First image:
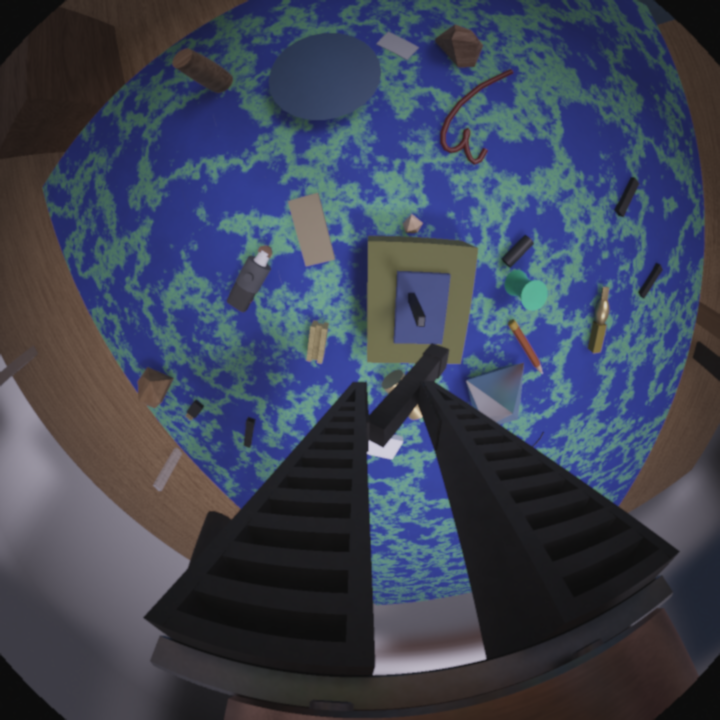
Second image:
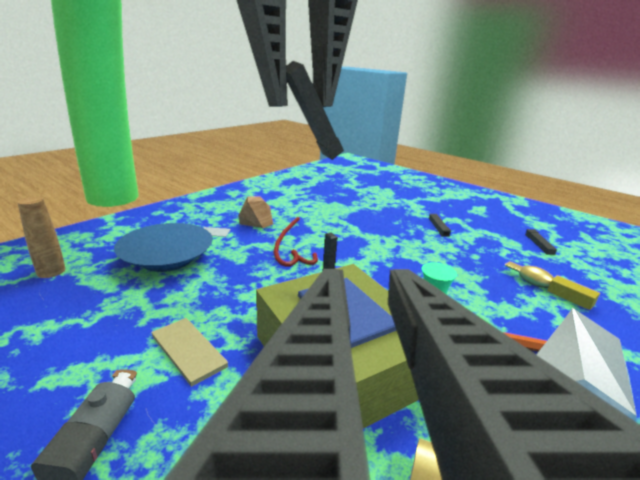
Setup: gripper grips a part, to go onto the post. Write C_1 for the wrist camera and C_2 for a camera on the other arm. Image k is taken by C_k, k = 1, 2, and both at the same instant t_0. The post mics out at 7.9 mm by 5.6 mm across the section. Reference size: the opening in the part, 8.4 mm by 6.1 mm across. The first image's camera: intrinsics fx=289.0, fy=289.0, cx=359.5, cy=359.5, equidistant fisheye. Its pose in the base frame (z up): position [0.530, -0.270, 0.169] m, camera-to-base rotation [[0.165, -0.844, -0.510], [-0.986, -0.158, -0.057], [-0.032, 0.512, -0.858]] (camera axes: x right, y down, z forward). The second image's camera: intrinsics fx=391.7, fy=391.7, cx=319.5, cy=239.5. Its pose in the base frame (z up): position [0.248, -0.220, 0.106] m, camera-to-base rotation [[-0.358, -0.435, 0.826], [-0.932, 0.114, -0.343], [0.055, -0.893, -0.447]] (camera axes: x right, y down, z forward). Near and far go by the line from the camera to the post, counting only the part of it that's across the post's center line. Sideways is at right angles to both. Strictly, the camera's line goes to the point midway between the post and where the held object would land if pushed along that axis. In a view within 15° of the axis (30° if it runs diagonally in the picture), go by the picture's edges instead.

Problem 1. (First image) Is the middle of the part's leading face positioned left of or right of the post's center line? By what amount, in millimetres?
Right, 2.2 mm
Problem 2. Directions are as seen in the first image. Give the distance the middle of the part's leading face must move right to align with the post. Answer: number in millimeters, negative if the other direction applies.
-2.2
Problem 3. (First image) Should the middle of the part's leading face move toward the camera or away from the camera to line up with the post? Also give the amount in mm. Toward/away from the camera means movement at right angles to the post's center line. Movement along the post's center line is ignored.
Away, 4.5 mm
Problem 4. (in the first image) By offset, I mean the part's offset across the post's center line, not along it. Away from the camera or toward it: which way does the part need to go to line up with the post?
away
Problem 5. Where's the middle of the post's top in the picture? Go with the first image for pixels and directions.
(421, 321)
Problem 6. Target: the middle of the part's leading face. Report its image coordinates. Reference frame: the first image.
(439, 355)
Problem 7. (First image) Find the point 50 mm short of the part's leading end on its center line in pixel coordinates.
(386, 420)
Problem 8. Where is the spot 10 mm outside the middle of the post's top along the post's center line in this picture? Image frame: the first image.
(423, 328)
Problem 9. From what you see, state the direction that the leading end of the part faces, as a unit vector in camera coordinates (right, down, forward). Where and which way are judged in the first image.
[0.59, -0.50, 0.63]
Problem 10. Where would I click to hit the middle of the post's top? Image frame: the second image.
(331, 234)
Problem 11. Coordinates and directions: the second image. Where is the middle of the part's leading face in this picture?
(333, 152)
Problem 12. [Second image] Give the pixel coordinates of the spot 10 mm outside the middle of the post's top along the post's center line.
(332, 220)
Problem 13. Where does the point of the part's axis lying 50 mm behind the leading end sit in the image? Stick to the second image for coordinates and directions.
(298, 81)
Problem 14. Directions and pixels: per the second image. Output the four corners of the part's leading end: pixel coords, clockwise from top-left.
(321, 153), (333, 144), (344, 150), (332, 160)
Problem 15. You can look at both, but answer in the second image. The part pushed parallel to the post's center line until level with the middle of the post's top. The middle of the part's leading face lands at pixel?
(327, 231)
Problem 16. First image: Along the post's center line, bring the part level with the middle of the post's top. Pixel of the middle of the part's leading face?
(422, 315)
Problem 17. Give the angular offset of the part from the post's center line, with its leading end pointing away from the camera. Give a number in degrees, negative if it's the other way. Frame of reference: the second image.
26
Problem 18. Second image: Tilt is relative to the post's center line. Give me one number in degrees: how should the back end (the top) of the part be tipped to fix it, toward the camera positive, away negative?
-26°
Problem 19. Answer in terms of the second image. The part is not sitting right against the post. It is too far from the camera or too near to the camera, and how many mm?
Too far from the camera, by 4.2 mm.
